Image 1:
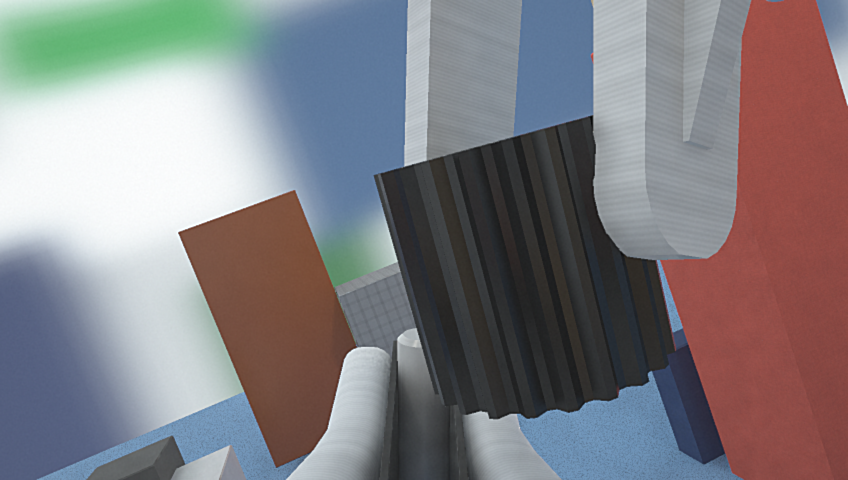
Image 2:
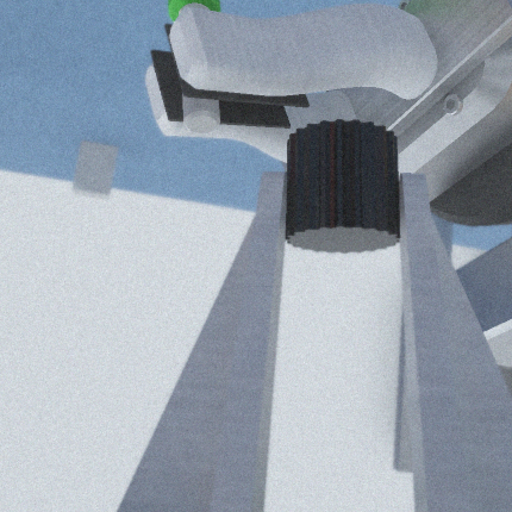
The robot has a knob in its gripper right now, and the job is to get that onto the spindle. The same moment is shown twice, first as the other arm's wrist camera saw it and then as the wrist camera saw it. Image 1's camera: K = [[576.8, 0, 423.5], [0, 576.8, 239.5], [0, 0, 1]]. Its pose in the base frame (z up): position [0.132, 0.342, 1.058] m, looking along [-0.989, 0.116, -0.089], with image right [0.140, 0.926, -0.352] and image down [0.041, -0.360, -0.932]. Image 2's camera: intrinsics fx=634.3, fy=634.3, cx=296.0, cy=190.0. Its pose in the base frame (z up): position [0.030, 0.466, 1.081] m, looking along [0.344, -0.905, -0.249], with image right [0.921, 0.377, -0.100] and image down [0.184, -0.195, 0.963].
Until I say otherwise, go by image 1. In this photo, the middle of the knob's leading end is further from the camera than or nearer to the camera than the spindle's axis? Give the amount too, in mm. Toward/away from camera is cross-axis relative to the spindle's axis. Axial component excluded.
24.0 mm nearer
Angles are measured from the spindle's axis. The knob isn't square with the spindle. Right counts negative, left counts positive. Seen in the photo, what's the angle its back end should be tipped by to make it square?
-15°
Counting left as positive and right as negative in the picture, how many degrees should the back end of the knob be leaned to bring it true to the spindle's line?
-15°
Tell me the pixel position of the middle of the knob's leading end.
[548, 359]
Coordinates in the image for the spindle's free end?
[423, 333]
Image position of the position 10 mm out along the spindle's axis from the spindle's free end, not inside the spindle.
[423, 262]
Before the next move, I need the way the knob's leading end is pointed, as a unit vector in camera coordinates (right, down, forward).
[0.26, 0.96, 0.13]
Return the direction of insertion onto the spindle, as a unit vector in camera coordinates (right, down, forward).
[0.00, 0.99, 0.14]
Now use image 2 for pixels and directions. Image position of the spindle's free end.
[202, 124]
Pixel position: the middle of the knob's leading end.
[342, 141]
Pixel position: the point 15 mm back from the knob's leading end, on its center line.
[342, 213]
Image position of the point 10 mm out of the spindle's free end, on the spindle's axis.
[205, 166]
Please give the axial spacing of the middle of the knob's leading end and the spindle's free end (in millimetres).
5.5
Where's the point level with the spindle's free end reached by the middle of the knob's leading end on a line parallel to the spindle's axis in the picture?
[337, 119]
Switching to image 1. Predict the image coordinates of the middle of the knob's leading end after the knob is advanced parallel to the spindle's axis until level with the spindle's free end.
[546, 414]
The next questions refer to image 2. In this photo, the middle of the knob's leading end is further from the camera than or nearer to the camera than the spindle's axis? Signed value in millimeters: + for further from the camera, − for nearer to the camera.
4.4
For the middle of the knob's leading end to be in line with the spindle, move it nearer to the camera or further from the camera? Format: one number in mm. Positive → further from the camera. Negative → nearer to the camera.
-4.4
